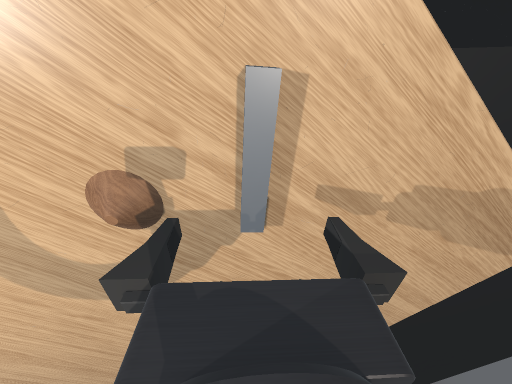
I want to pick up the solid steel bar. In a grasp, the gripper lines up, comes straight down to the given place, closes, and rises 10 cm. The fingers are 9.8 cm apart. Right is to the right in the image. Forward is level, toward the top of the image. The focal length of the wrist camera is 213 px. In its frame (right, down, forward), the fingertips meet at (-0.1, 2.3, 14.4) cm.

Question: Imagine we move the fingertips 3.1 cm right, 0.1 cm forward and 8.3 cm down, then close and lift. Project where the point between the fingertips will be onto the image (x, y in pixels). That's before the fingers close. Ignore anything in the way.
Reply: (281, 168)

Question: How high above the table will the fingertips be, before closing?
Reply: 1.6 cm

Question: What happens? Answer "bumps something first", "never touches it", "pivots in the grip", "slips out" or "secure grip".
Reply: secure grip
